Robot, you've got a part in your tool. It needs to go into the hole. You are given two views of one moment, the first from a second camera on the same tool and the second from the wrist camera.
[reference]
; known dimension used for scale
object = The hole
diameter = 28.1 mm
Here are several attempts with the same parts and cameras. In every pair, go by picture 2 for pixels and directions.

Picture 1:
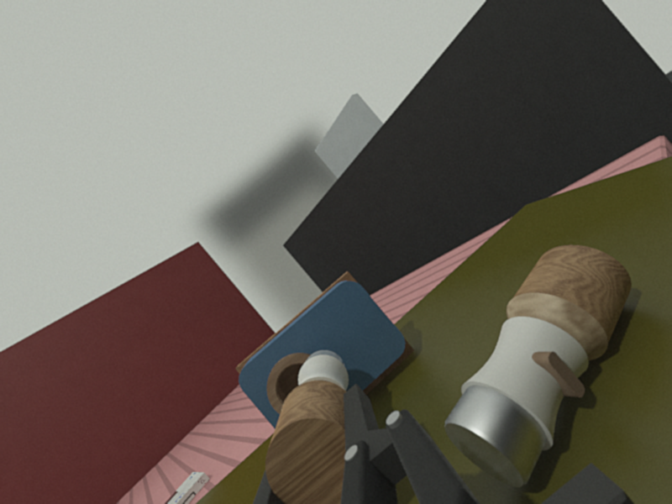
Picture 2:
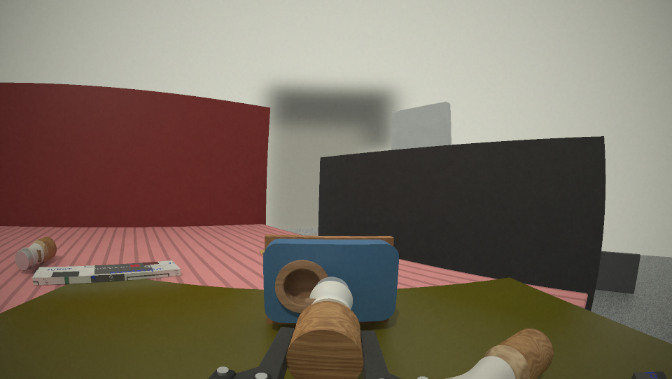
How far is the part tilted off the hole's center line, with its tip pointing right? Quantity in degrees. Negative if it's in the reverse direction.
7
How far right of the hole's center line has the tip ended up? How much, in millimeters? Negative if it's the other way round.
20.3
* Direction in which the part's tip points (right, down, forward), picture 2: [0.01, -0.01, 1.00]

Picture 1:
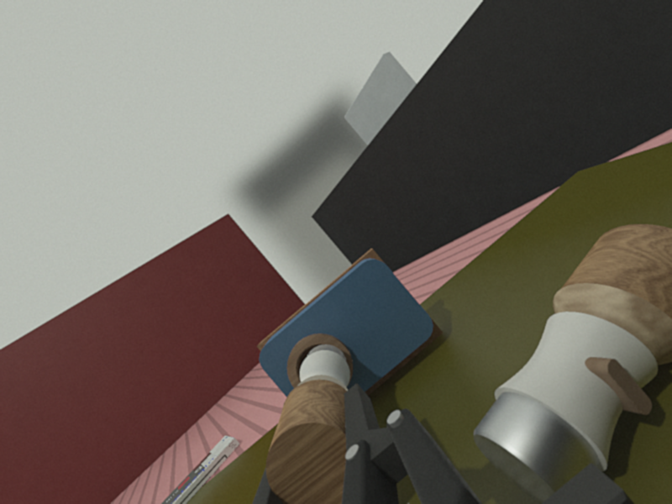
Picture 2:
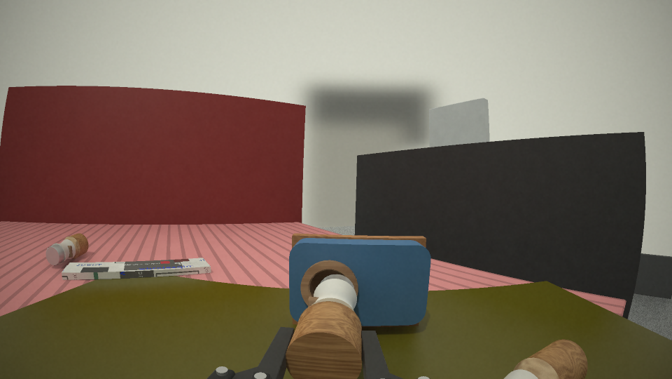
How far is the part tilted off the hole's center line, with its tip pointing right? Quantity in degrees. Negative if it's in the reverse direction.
2
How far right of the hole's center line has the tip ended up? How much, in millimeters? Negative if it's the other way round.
5.2
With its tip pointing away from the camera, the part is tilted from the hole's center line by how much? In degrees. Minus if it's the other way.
-2
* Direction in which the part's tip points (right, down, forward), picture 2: [0.05, -0.05, 1.00]

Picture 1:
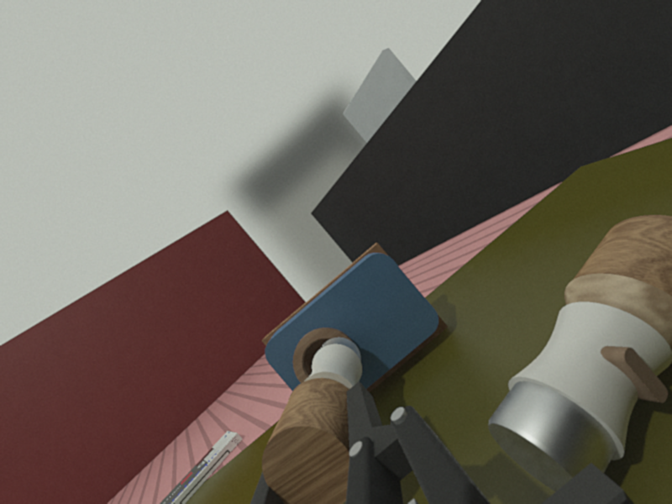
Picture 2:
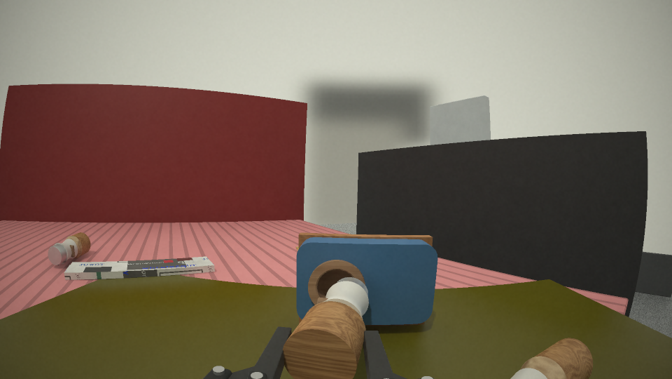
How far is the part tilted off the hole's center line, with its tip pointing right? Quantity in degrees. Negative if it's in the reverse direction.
10
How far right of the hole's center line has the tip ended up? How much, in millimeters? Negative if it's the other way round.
9.7
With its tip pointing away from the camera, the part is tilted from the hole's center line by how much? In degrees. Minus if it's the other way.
0
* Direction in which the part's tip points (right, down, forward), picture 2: [0.19, -0.02, 0.98]
